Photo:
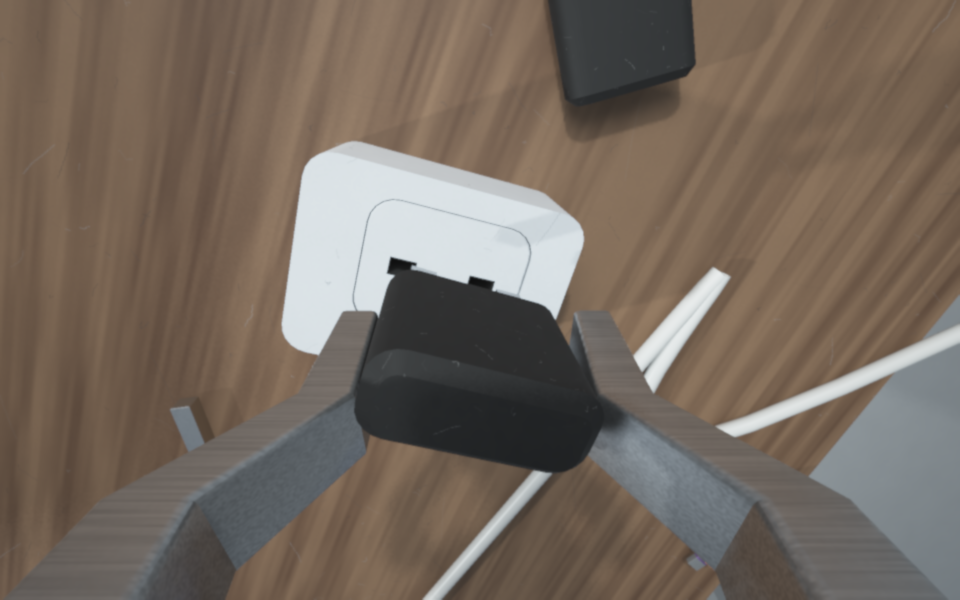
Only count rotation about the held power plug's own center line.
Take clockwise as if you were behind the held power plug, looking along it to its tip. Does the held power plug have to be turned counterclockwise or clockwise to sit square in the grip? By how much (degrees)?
counterclockwise, 17.7°
